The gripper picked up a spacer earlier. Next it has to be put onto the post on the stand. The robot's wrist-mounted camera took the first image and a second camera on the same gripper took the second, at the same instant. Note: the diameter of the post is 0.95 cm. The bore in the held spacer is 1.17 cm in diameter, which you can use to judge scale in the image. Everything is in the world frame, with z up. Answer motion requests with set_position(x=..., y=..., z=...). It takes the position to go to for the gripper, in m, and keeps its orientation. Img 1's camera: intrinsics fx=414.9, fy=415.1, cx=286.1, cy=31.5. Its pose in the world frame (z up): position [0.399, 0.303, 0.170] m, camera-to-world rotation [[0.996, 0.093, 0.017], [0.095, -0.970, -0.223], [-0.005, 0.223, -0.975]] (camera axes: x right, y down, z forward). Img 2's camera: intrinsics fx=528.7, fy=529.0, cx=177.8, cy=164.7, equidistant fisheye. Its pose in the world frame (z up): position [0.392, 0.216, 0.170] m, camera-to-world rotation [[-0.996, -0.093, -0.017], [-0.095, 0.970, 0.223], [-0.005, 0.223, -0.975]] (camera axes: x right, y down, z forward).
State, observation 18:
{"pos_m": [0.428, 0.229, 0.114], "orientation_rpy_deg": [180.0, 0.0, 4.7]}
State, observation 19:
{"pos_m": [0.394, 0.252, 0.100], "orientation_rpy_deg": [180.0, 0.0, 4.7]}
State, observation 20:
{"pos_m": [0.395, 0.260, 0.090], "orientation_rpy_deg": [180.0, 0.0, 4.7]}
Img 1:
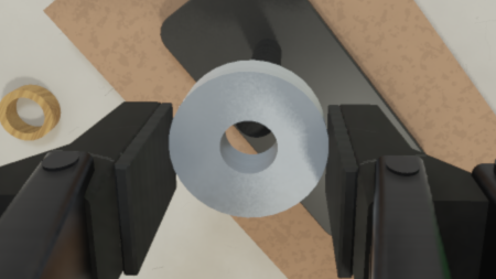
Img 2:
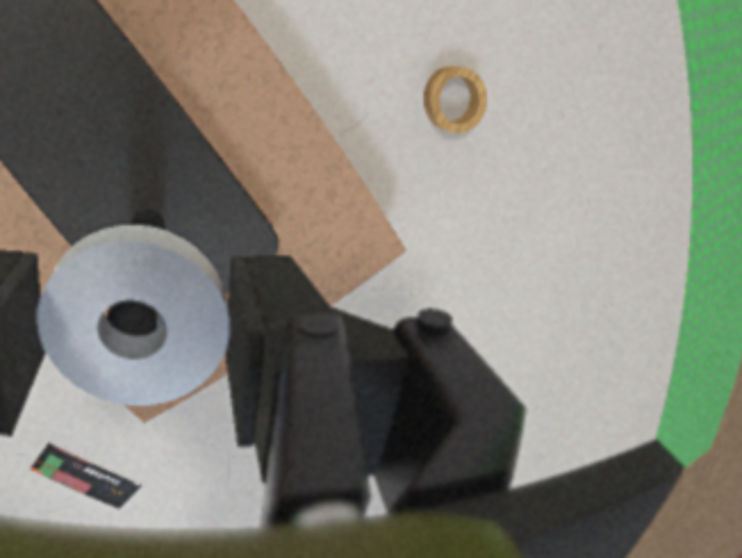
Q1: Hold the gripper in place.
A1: set_position(x=0.395, y=0.260, z=0.090)

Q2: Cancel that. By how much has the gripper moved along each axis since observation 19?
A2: [0.001, 0.008, -0.010]
